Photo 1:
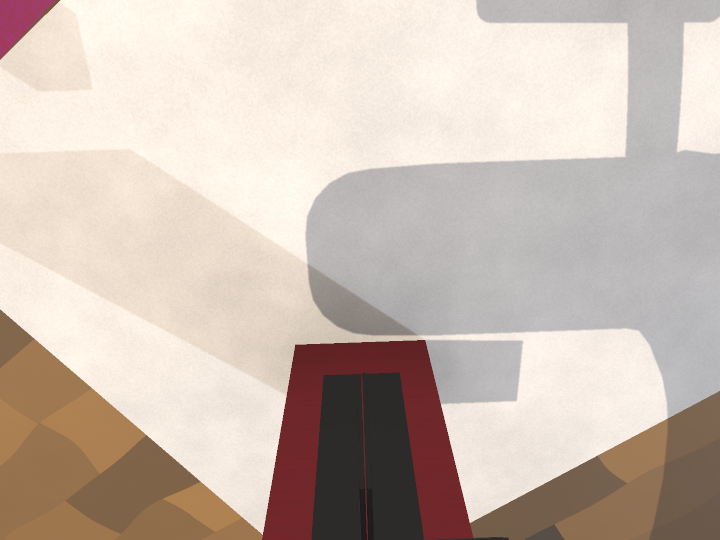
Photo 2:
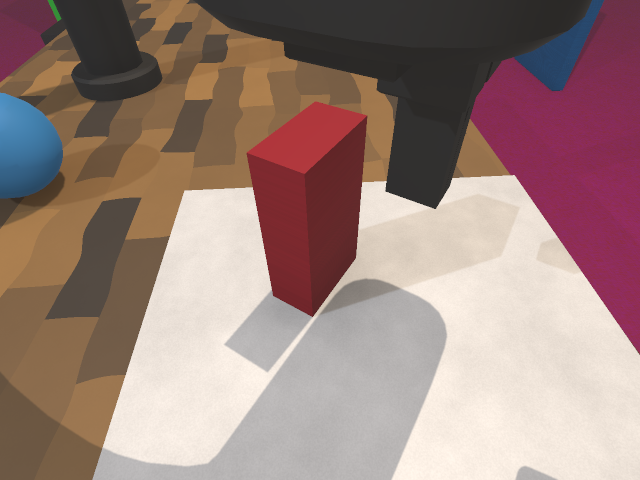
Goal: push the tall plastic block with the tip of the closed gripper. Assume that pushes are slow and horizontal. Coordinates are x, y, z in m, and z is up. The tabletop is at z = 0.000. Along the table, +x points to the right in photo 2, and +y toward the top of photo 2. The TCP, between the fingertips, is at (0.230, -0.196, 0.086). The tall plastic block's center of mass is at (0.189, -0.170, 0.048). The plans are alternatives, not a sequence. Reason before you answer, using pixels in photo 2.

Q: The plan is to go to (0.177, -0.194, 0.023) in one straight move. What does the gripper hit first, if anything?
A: Path of the gripper's tip: (417, 189) to (291, 286)
Height above the table: 0.086 m to 0.023 m
After 0.043 m, a finger hits the tall plastic block at (303, 173).
Answer: The tall plastic block

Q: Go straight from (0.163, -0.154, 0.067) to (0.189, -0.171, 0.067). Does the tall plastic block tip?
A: Center of mass: (313, 217)
Path: (262, 170) to (314, 190)
The push is 0.067 m up, and the edge of the base is 0.014 m past the center of mass.
Tipping takes table friction over about 0.2, and most tables have more.
Answer: Yes.
